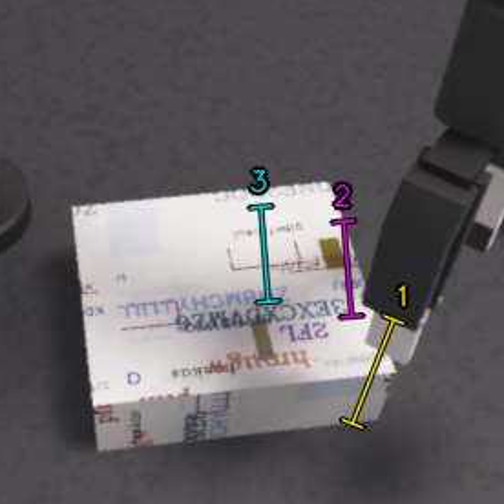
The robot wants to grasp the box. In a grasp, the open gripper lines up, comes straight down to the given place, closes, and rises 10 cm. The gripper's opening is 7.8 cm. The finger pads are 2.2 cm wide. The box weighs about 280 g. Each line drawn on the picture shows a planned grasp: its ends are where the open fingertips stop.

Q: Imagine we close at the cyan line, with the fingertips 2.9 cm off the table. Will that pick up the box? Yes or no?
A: No
